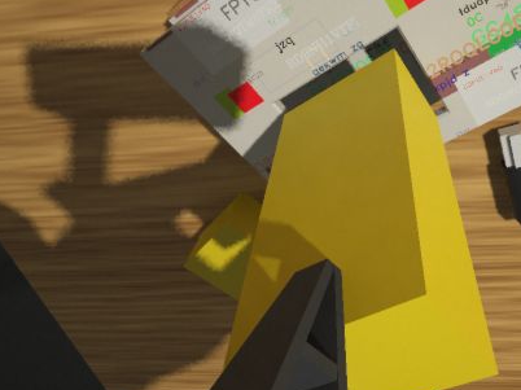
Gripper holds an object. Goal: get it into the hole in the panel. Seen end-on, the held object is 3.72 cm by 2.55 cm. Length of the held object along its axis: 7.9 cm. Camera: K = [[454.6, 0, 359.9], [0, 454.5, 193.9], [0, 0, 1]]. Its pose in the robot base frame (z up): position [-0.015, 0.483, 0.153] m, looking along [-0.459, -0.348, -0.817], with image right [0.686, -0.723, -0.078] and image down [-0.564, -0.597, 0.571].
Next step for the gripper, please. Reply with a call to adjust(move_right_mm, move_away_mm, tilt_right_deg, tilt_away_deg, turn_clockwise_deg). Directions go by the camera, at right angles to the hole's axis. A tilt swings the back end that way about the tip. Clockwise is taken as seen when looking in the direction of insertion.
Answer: adjust(0.0, 0.0, 0, 0, 0)
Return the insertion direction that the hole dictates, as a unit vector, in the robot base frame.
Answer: [0.03, 0.13, -0.99]
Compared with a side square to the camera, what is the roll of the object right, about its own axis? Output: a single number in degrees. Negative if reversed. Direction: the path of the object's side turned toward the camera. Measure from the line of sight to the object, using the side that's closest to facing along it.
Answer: -33
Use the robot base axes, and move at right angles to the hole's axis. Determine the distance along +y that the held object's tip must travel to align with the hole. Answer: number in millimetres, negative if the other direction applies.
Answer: 0
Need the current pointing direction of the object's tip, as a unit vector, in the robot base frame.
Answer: [0.02, 0.13, -0.99]
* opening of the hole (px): (361, 108)
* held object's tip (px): (361, 116)
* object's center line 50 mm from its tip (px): (361, 240)
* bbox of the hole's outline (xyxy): [274, 28, 447, 171]
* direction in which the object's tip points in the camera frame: [0.00, -0.66, 0.75]
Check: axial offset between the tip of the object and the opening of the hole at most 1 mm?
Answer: no
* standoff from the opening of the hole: 5 mm
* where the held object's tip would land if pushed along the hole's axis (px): (361, 108)
